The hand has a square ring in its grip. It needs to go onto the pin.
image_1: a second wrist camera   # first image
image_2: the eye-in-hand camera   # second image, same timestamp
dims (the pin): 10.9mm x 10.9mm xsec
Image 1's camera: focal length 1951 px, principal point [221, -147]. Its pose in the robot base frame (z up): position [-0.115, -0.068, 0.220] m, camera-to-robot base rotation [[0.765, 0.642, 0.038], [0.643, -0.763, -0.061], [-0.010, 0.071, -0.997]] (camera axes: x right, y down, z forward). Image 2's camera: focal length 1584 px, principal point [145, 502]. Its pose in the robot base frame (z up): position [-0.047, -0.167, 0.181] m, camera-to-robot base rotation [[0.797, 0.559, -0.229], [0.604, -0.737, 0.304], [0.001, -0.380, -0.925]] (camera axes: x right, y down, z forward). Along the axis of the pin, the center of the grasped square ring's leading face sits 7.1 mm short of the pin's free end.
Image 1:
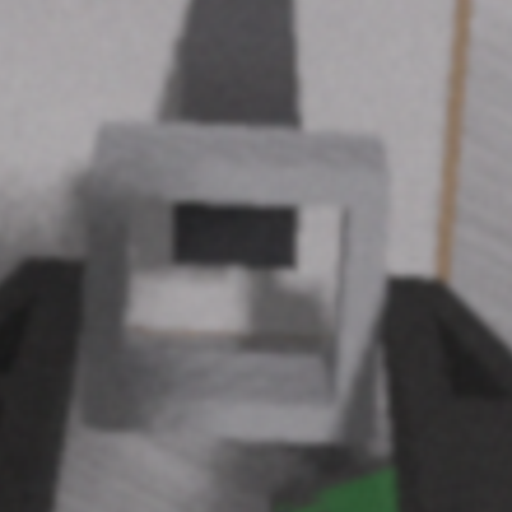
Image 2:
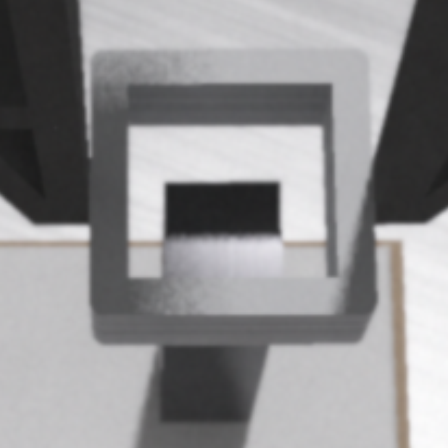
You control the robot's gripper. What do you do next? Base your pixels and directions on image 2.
It's lined up and straight, so slide it straight on.
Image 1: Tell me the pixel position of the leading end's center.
[234, 258]
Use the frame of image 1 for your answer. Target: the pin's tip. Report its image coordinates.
[236, 210]
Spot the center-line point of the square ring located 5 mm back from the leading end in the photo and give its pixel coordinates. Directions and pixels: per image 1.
[233, 286]
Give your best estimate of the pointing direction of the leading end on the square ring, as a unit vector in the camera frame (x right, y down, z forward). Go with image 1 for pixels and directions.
[0.02, -0.24, 0.97]
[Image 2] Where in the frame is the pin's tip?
[223, 236]
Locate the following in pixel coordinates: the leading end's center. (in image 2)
[226, 217]
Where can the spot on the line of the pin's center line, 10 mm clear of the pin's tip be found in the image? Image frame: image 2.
[228, 192]
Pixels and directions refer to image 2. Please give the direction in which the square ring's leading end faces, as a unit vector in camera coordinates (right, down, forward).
[0.00, 0.22, 0.98]
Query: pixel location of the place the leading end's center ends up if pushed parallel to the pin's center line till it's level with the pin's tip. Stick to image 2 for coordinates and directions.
[222, 247]
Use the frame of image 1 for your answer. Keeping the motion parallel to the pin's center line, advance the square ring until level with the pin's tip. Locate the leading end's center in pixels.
[235, 221]
